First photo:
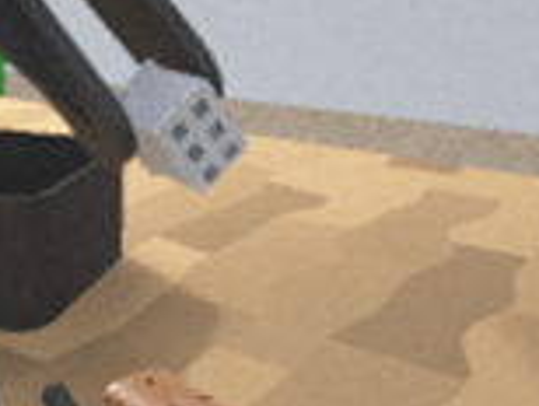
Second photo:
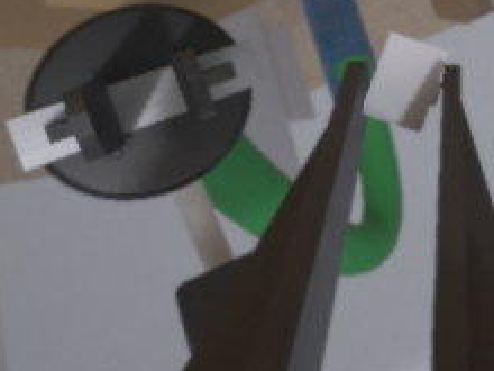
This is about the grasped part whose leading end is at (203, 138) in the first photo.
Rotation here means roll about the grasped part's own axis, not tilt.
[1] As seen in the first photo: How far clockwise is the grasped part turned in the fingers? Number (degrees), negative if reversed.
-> -16
